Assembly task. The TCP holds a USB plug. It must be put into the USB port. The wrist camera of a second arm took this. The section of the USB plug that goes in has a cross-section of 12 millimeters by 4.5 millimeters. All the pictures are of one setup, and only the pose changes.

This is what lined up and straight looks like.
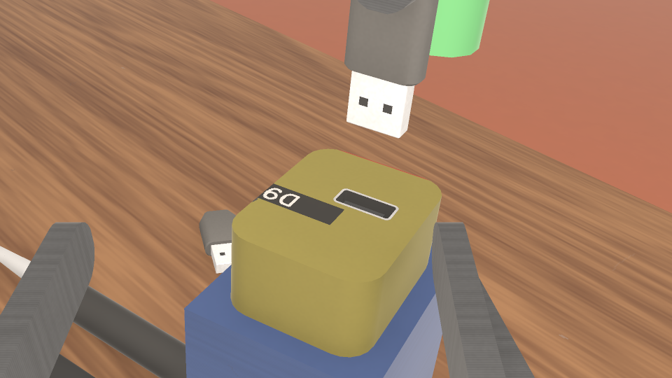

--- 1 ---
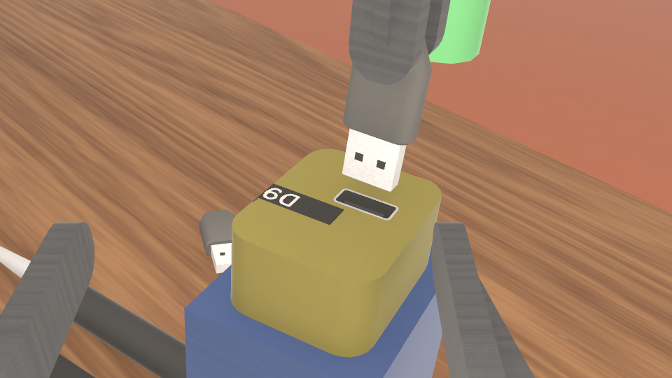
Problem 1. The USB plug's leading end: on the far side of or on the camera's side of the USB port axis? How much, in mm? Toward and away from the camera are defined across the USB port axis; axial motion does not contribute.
far side, 4 mm
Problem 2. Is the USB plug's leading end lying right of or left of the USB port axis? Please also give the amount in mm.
0 mm
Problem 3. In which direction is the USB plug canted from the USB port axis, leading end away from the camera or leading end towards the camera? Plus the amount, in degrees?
towards, 3.4°
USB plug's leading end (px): [369, 179]
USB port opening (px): [365, 204]
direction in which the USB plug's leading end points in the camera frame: [-0.14, 0.86, 0.49]

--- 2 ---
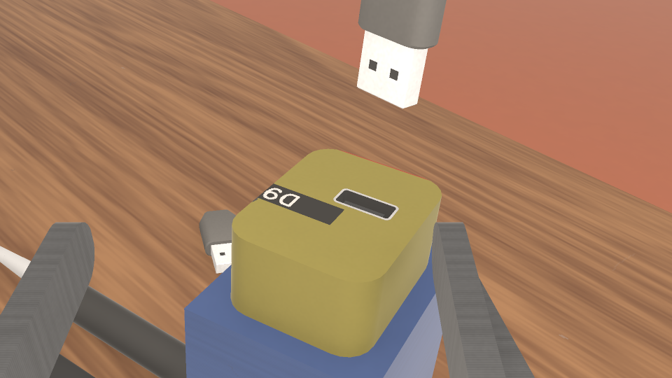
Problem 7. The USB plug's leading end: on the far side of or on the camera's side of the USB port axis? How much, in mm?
camera's side, 5 mm
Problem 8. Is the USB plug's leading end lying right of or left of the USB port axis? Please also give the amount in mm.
right, 1 mm
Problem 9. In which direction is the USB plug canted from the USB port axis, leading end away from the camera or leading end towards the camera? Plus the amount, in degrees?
towards, 3.5°
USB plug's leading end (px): [386, 96]
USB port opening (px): [365, 204]
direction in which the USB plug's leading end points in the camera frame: [-0.12, 0.86, 0.49]

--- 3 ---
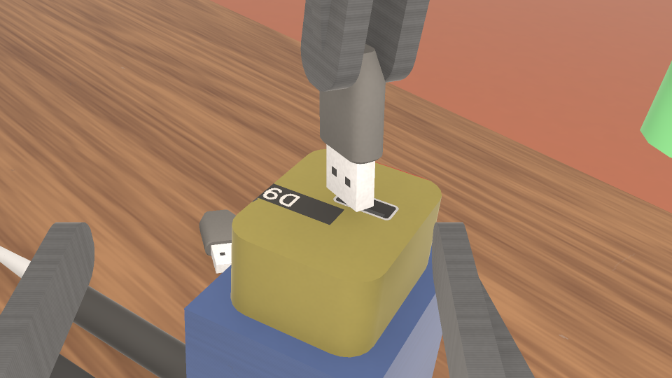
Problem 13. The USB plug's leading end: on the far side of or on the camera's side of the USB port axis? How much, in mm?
camera's side, 3 mm
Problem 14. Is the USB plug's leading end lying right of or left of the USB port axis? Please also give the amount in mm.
left, 4 mm
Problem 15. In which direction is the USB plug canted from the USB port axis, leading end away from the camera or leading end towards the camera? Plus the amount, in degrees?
towards, 1.9°
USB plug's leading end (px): [349, 197]
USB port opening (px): [365, 204]
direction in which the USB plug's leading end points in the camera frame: [0.00, 0.86, 0.51]

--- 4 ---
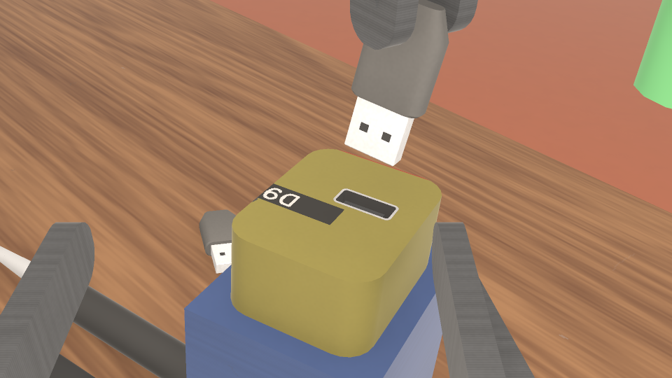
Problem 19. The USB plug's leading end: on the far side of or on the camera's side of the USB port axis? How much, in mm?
far side, 4 mm
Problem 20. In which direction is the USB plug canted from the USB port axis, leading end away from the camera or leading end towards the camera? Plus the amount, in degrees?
towards, 3.9°
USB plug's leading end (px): [372, 152]
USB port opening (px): [365, 204]
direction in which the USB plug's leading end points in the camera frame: [-0.24, 0.84, 0.48]

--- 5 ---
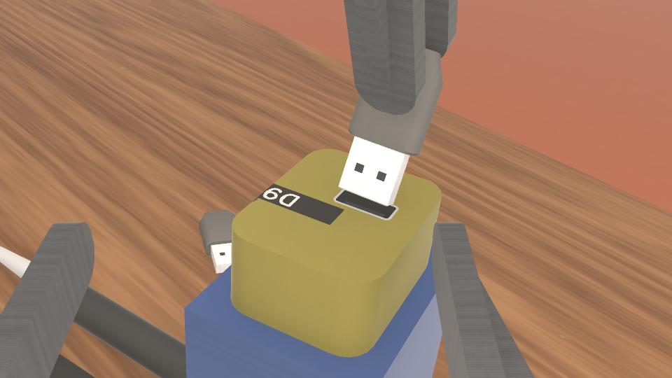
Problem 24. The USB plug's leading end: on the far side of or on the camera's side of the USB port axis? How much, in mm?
0 mm
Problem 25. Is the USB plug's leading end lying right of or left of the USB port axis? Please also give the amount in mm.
0 mm
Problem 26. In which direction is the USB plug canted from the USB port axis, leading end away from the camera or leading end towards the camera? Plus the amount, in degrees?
towards, 23.1°
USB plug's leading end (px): [365, 196]
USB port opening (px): [365, 204]
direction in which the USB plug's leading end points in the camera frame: [-0.30, 0.94, 0.17]

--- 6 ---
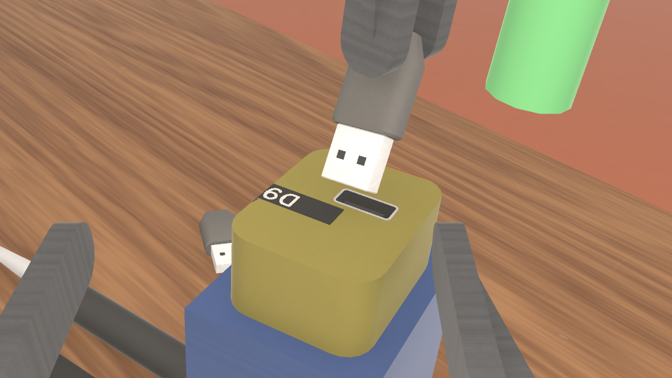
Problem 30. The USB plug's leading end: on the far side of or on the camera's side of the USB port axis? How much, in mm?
camera's side, 4 mm
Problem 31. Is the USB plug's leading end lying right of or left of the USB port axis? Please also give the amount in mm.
left, 4 mm
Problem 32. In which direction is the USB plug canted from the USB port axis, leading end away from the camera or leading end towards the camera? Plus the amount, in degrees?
towards, 31.7°
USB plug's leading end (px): [348, 185]
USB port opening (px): [365, 204]
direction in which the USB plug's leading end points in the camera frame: [-0.30, 0.95, 0.02]

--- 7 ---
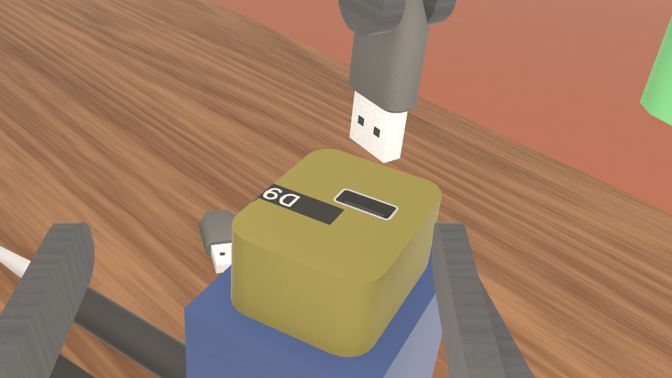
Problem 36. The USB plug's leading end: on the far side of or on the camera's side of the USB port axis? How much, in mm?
0 mm
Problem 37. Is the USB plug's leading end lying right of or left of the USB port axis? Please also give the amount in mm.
0 mm
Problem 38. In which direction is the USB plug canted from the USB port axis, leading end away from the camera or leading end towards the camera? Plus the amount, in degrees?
0.0°
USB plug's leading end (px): [374, 148]
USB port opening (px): [365, 204]
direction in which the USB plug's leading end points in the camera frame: [-0.09, 0.84, 0.54]
